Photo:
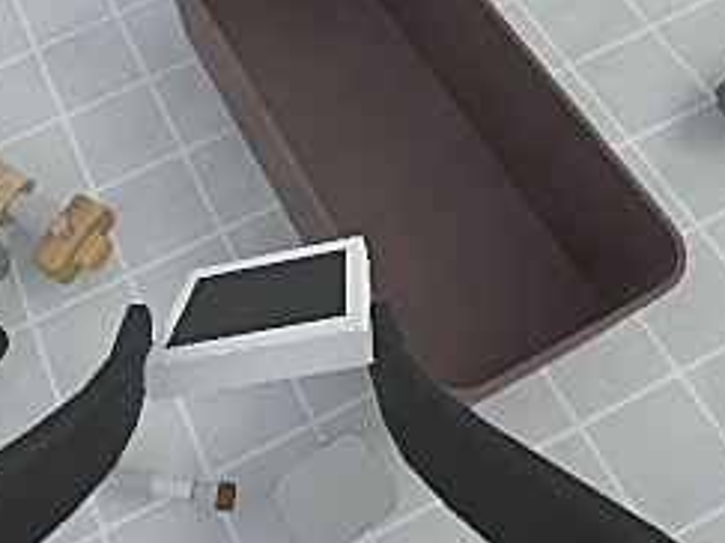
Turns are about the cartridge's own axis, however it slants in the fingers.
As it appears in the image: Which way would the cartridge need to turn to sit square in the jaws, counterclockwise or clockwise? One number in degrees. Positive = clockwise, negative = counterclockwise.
15
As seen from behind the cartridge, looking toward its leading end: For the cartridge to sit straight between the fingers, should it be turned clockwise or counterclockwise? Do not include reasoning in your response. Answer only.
Clockwise
